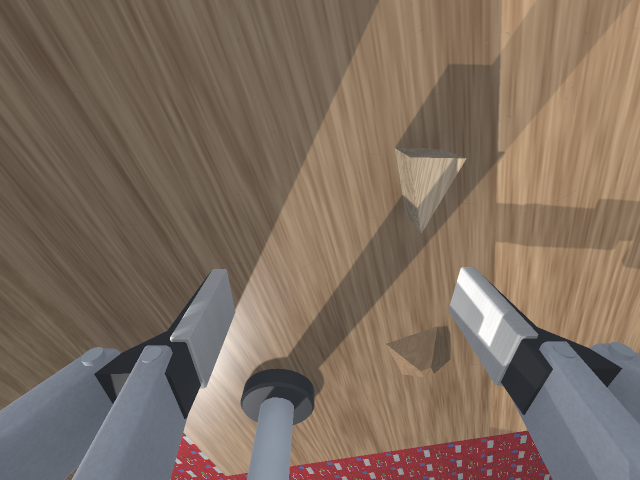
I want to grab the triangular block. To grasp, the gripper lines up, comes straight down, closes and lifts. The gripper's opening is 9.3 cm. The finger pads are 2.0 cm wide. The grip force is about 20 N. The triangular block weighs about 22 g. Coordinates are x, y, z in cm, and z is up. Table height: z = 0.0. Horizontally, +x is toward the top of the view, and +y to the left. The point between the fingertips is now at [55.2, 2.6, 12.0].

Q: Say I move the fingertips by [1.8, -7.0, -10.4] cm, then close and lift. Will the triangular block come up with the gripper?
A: Yes.

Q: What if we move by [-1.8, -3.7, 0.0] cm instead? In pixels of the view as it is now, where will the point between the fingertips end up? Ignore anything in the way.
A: [422, 322]

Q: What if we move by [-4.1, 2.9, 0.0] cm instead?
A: [280, 357]

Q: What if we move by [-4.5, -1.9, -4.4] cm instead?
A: [364, 302]

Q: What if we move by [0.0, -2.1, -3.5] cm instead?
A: [376, 248]
